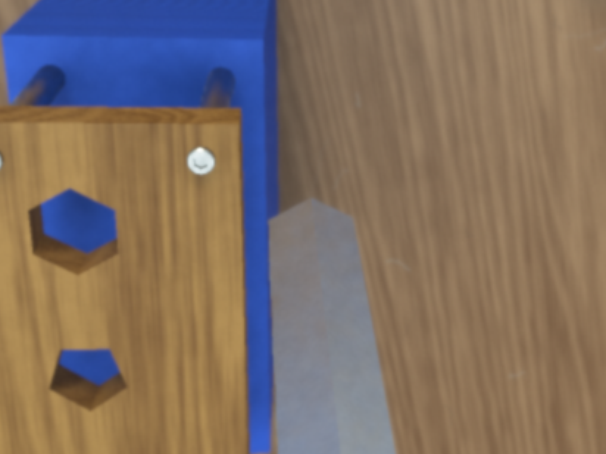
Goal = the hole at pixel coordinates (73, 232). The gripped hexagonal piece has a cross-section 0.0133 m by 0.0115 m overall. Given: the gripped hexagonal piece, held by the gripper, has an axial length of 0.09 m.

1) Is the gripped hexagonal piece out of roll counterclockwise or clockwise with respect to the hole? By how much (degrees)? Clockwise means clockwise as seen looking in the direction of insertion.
Counterclockwise, 0.1°
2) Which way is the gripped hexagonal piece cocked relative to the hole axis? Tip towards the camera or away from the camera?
Towards
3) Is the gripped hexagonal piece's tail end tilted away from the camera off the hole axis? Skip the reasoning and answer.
Yes
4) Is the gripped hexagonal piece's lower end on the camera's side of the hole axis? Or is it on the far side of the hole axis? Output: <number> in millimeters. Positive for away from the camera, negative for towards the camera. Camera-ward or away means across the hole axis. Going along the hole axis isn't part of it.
-13.5
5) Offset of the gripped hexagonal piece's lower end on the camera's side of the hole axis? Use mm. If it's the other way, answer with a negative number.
13.5
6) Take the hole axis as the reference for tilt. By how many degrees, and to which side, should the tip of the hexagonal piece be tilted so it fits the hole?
4.2° to the right
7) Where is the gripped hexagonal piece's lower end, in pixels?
(311, 239)
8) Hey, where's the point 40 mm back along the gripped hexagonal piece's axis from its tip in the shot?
(331, 433)
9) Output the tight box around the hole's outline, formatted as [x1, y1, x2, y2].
[28, 190, 118, 272]
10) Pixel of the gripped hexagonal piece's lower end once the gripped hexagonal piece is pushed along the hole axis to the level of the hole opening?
(310, 200)
